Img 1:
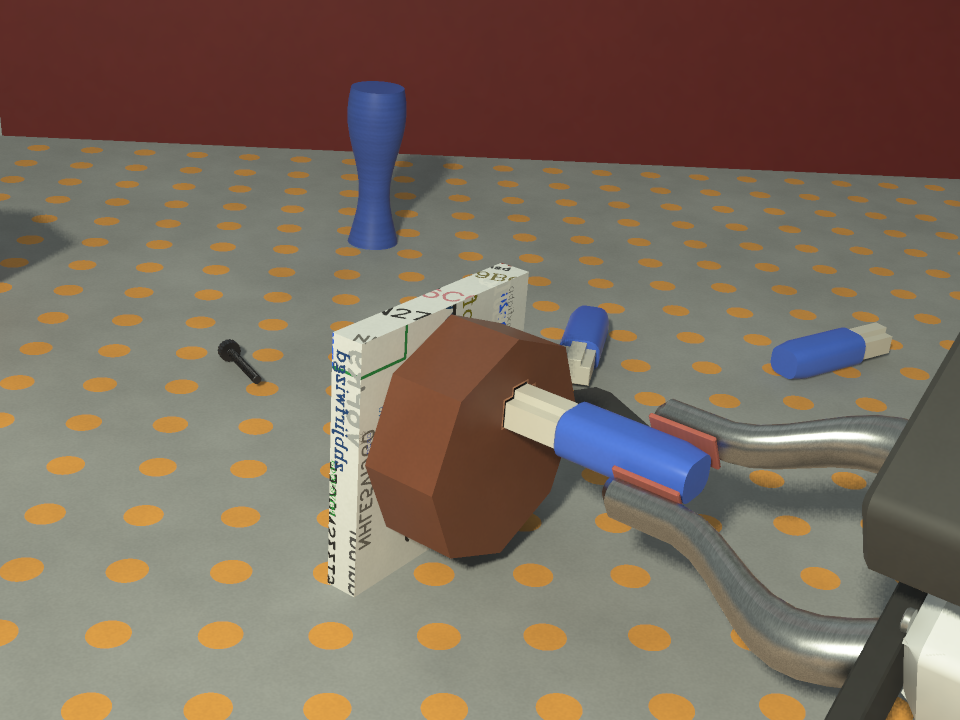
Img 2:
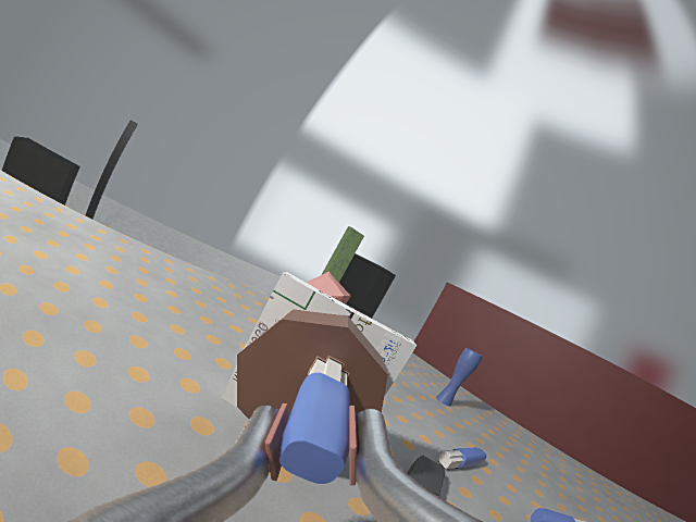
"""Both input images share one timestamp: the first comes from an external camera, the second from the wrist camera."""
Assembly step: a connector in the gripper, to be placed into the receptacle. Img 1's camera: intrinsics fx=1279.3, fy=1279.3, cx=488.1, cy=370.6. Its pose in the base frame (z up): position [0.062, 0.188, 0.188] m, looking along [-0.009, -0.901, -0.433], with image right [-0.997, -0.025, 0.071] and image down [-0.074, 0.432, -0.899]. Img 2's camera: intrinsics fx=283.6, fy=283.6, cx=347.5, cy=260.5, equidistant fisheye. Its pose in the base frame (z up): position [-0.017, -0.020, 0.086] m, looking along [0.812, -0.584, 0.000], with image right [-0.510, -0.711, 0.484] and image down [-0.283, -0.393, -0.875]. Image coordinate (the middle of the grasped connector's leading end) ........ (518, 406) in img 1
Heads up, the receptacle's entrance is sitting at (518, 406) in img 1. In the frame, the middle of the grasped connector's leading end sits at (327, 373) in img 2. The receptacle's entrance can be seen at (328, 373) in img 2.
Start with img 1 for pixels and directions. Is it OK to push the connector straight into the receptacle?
Yes. It's lined up and straight, so push it straight in.
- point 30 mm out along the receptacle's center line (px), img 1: (624, 449)
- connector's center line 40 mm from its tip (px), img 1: (662, 465)
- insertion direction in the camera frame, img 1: [-0.80, -0.31, 0.52]
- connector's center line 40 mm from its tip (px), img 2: (315, 439)
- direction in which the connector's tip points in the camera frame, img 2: [0.00, 0.00, 1.00]
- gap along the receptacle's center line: 0.2 mm
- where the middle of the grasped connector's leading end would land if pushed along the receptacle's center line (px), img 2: (327, 373)
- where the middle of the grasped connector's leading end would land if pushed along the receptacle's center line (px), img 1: (518, 406)

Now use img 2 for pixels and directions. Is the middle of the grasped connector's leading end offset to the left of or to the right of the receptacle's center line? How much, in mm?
left, 0.2 mm

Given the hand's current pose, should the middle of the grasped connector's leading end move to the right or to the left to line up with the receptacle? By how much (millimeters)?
right, 0.2 mm
